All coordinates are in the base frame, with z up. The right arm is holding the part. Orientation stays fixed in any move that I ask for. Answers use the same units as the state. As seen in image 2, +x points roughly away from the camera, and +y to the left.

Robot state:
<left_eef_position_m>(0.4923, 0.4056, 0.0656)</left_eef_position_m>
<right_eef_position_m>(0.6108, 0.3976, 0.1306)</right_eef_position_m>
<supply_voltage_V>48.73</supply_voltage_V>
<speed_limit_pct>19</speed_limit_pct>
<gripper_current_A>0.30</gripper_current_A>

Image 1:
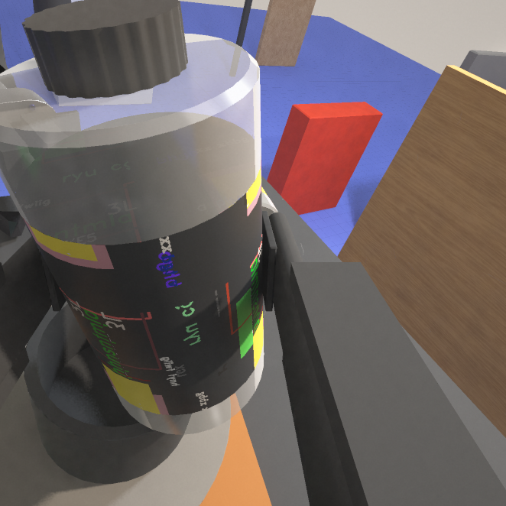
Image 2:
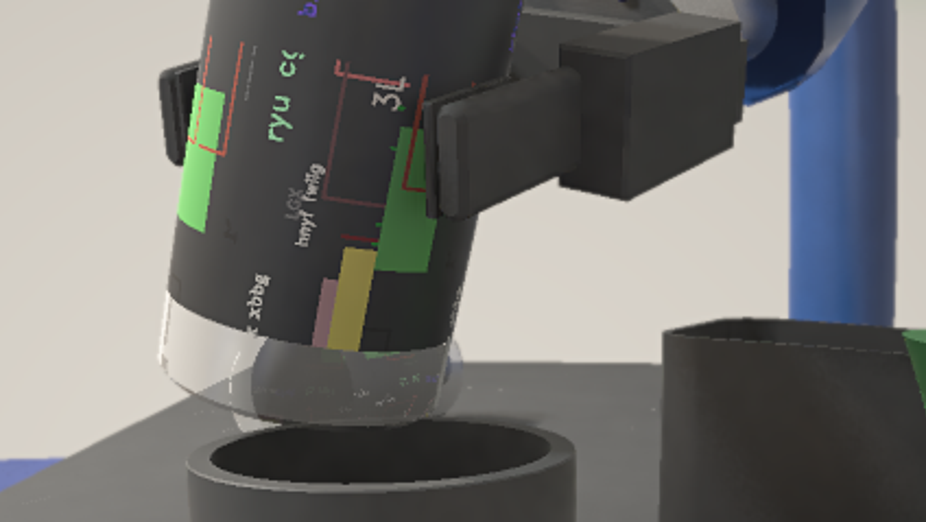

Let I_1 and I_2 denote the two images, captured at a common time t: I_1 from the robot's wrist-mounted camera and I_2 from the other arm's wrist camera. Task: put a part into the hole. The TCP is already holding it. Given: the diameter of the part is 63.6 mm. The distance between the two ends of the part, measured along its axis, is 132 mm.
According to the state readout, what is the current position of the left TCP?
(0.4923, 0.4056, 0.0656)
